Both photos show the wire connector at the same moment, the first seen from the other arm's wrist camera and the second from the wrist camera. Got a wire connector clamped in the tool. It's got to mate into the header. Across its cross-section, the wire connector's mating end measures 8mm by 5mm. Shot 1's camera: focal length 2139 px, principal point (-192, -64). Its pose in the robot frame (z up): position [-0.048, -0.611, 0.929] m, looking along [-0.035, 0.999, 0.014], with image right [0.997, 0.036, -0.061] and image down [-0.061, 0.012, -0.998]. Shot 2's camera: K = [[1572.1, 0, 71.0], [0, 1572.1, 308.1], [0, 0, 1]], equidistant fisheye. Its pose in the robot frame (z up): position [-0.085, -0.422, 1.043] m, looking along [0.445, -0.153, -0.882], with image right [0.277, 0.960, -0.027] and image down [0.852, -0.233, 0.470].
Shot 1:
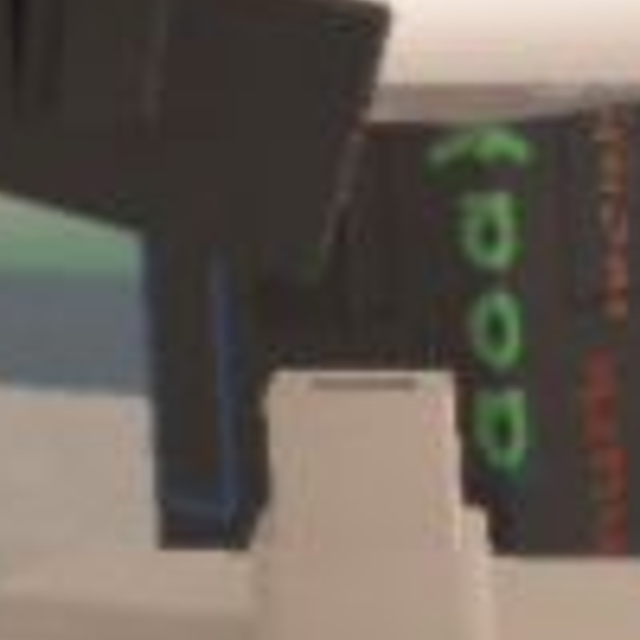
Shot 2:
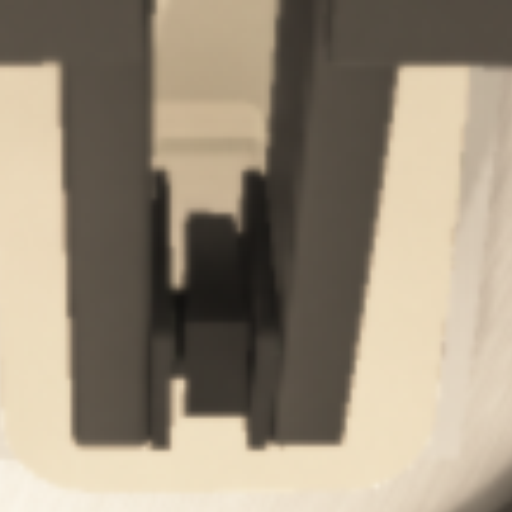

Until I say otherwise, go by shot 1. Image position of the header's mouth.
(360, 384)
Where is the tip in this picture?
(310, 326)
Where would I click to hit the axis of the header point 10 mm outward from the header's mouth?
(352, 263)
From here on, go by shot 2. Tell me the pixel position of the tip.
(209, 246)
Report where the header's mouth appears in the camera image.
(208, 258)
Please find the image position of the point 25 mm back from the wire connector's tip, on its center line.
(215, 358)
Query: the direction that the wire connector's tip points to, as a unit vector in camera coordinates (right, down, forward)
[0.06, -0.43, 0.90]
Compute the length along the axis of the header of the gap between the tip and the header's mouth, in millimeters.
4.8 mm
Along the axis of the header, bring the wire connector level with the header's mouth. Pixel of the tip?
(207, 227)
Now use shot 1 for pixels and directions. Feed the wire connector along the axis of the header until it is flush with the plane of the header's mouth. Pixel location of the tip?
(313, 384)
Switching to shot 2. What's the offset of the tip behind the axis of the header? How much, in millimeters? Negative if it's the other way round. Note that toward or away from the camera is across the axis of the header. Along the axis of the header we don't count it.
-3.7
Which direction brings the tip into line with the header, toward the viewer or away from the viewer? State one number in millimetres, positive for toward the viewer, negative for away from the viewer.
-3.7
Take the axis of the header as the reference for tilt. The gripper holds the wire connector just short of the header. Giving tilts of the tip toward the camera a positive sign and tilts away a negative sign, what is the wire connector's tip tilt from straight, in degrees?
-2.7°
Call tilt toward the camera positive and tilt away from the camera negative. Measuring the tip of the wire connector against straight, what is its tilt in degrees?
-2.7°
